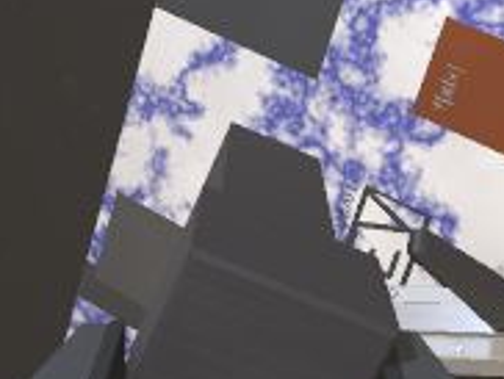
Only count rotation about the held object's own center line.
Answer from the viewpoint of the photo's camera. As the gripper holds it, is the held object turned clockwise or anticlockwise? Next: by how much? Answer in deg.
Clockwise, 22 degrees
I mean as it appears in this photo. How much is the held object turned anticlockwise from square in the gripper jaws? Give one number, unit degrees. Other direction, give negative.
-22
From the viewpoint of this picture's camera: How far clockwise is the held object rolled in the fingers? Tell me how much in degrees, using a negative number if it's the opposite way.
+22
